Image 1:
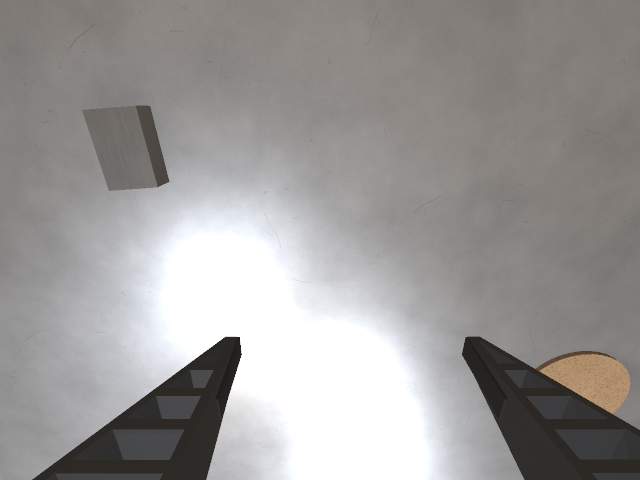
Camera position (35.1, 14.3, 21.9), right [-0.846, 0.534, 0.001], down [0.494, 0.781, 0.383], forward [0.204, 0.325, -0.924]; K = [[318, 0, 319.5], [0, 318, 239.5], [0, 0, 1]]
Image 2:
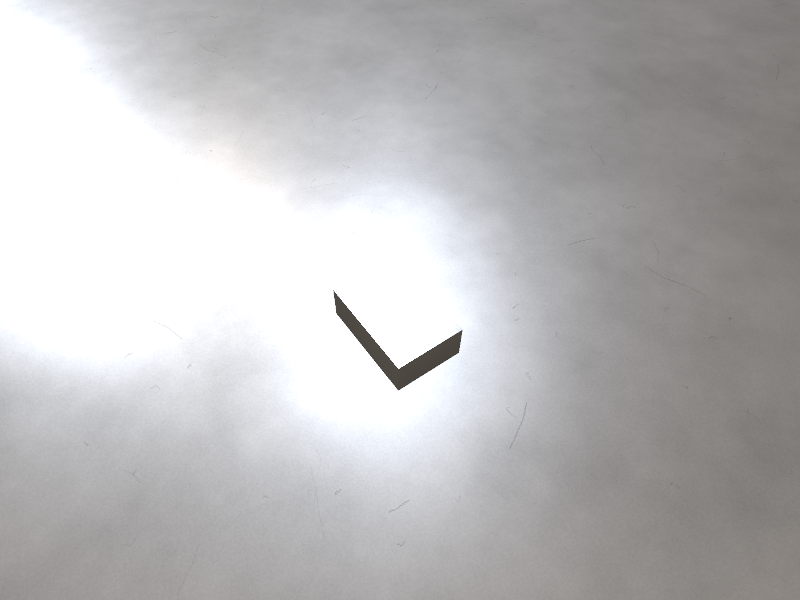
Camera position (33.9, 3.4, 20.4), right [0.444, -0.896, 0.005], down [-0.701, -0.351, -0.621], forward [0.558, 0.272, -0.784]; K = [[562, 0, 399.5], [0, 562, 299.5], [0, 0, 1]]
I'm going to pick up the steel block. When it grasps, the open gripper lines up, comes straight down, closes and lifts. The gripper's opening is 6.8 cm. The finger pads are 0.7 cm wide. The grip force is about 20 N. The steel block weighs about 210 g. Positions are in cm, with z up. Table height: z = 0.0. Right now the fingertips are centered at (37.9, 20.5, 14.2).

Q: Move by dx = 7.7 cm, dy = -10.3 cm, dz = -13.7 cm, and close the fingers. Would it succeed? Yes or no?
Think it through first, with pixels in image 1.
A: Open fingertips: (96, 144) and (201, 144)
Their height above the table: 0.5 cm
Way in: clear.
The fingers overlap it by 1.2 cm from their tips.
Width at the pads: 3.2 cm
Once gripped, the pads press on it head-on.
Weight: about 210 g
Center of mass: (129, 148), 0.2 cm horizontally from the middle of where it's gripped
The pads can hold that.
Answer: Yes

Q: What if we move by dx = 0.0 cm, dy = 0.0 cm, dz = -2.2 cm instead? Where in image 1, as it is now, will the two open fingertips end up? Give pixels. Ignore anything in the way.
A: (254, 304) and (438, 304)

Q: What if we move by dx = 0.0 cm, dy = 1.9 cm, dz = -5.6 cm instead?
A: (291, 292) and (430, 292)

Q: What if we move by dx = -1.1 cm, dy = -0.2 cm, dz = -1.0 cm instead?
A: (270, 306) and (480, 306)

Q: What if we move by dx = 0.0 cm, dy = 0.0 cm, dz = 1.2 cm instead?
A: (230, 376) and (482, 376)

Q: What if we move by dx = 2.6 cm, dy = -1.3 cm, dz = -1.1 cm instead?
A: (166, 330) and (365, 330)

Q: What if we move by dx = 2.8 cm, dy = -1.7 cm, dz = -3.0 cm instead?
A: (174, 293) and (347, 293)

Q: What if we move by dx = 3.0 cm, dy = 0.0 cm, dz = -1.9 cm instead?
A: (190, 343) and (369, 343)
